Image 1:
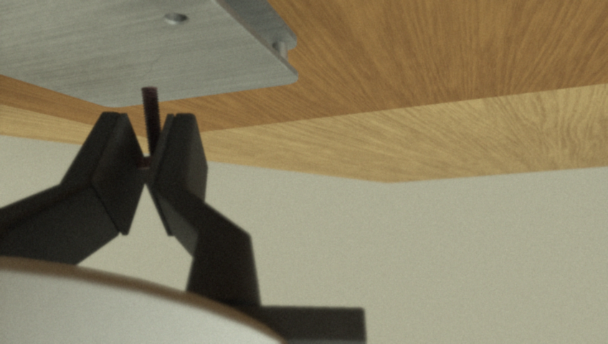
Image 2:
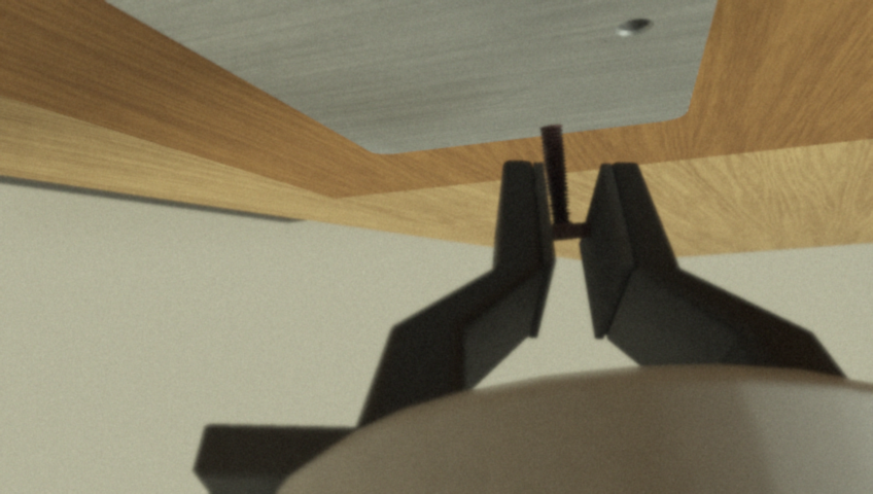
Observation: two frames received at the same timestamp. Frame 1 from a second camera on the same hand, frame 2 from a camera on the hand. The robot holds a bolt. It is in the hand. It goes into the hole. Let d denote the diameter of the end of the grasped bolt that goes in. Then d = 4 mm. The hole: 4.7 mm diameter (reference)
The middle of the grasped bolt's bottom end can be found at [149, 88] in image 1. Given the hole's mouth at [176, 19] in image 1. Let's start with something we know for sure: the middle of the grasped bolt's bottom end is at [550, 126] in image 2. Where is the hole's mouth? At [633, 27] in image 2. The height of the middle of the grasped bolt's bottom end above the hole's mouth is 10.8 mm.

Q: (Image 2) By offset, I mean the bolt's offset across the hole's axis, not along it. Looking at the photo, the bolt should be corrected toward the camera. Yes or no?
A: Yes

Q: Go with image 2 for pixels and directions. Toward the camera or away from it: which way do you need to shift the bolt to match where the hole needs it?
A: Toward

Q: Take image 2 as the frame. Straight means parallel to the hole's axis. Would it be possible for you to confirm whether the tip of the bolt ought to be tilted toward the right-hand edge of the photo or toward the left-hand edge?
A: It ought to be tilted toward the right-hand edge.

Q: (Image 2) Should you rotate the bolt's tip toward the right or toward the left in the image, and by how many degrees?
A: Toward the right, 2°

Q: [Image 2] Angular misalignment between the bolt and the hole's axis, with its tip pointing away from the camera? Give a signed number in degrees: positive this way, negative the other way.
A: -7

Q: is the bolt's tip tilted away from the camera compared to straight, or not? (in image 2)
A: no
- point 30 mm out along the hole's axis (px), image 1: [177, 156]
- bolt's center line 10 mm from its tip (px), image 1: [153, 128]
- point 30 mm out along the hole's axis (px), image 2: [648, 225]
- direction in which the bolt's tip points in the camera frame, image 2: [-0.11, -0.99, 0.00]
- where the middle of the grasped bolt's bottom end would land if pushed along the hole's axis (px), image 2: [547, 65]
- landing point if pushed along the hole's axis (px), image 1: [149, 45]

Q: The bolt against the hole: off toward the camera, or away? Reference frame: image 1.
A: away

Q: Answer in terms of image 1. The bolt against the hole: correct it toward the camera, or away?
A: toward the camera
